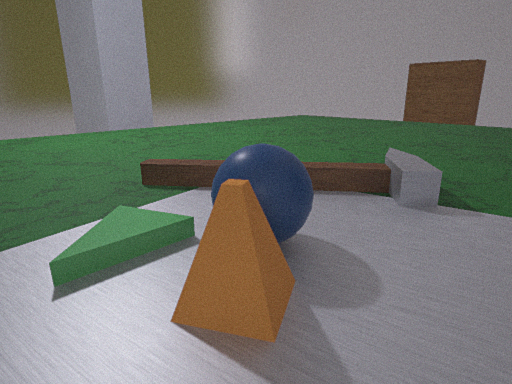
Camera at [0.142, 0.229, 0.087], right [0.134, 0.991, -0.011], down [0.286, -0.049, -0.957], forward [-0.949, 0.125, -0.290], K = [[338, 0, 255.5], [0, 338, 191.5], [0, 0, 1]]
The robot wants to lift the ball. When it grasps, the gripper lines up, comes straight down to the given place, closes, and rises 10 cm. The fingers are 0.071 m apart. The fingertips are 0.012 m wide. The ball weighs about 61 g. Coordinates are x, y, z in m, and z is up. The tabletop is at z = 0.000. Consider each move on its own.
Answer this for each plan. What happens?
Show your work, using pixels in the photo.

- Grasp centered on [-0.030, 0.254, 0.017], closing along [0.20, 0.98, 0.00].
Open fingertips: [197, 220] and [325, 222]
Their height above the table: 0.017 m
Way in: clear.
The fingers overlap it by 0.040 m from their tips.
Width at the pads: 0.056 m
Once gripped, the pads press on it about 20° from head-on.
Weight: about 61 g
Center of mass: [262, 194], 0.012 m horizontally from the middle of where it's gripped
The pads can hold that.
Answer: It's held firmly, and lifts cleanly.

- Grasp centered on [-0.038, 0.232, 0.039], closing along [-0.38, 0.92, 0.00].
Open fingertips: [152, 190] and [272, 172]
Their height above the table: 0.039 m
Way in: a finger hits the ball at [279, 148].
Answer: A finger hits the ball on the way in.

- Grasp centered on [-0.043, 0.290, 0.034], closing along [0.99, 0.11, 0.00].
Open fingertips: [295, 169] and [346, 201]
Their height above the table: 0.034 m
Way in: clear.
The fingers overlap it by 0.007 m from their tips.
They only catch its edge, so the first finger pushes it aside.
Answer: A finger catches its edge, and pushes it aside.
